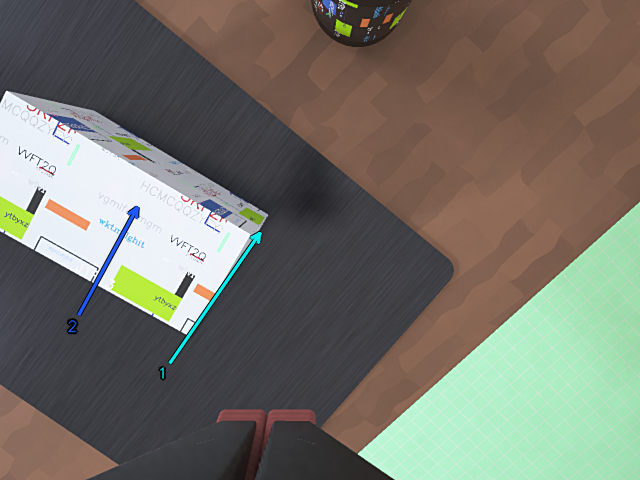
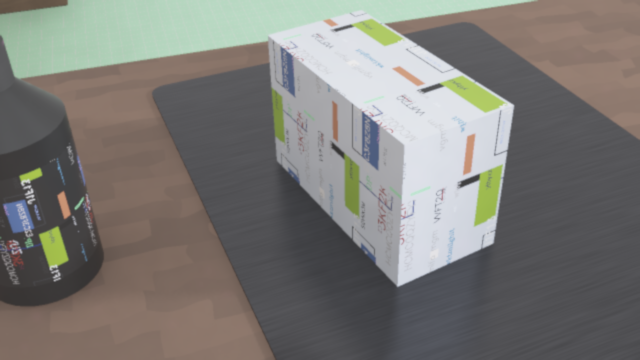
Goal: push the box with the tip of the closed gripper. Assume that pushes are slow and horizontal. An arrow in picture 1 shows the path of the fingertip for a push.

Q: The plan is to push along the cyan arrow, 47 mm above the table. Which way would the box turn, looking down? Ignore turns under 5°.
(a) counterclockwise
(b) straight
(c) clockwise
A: a
